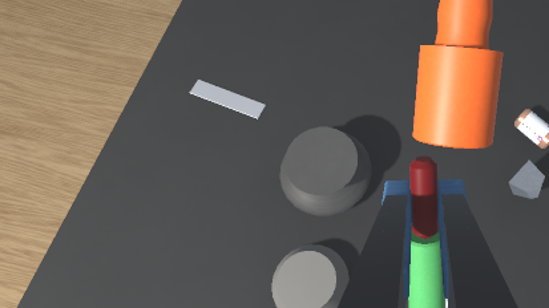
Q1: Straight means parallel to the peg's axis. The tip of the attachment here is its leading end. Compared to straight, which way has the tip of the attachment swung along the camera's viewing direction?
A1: Toward the camera

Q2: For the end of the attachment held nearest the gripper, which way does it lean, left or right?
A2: right

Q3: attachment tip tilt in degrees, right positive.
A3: -6

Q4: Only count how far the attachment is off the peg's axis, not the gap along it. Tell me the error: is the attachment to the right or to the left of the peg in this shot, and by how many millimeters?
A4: To the right, 6.3 millimeters

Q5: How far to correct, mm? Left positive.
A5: 6.3 mm

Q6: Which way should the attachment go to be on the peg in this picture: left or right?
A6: left

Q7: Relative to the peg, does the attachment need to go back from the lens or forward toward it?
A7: Back from the lens, 25.3 mm.

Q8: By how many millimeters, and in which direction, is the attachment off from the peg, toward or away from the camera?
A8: 25.3 mm toward the camera
